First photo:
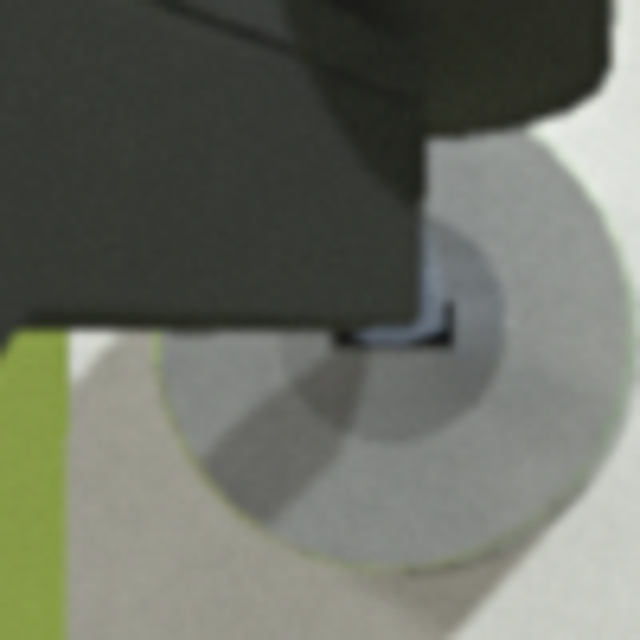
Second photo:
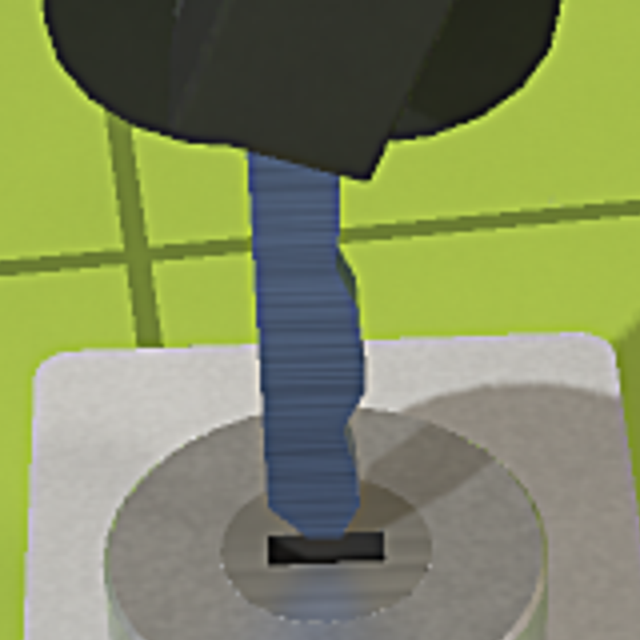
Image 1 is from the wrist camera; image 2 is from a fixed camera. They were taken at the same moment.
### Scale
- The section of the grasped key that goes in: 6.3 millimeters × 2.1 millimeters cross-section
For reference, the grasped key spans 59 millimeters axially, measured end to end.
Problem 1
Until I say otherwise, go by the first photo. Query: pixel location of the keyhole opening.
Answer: [391, 325]
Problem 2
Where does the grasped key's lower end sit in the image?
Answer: [389, 322]
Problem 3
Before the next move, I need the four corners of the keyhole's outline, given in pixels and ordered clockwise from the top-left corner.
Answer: [329, 302], [455, 301], [454, 349], [328, 350]
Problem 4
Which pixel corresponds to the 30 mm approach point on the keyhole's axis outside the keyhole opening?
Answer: [312, 258]
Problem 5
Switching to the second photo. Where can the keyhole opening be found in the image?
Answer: [326, 548]
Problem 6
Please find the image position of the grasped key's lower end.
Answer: [324, 523]
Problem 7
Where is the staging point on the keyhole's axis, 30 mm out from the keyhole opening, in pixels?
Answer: [315, 139]
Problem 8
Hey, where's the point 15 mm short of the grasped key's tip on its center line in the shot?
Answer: [317, 358]
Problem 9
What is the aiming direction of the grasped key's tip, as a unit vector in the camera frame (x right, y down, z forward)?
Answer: [-0.02, 0.66, 0.76]
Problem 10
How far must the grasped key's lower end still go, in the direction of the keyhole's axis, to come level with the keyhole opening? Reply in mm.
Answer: 2.1 mm
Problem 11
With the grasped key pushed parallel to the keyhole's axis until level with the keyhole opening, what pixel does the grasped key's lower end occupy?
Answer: [324, 548]
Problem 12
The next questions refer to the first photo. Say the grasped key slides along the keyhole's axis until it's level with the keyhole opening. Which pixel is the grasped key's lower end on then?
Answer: [393, 325]
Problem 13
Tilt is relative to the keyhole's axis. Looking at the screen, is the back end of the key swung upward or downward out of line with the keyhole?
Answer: upward
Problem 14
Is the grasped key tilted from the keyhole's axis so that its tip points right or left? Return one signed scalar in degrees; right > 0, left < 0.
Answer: -1
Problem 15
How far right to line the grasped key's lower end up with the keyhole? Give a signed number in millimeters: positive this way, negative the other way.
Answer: -0.1
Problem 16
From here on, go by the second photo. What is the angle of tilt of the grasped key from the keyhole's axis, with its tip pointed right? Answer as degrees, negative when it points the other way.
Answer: 0
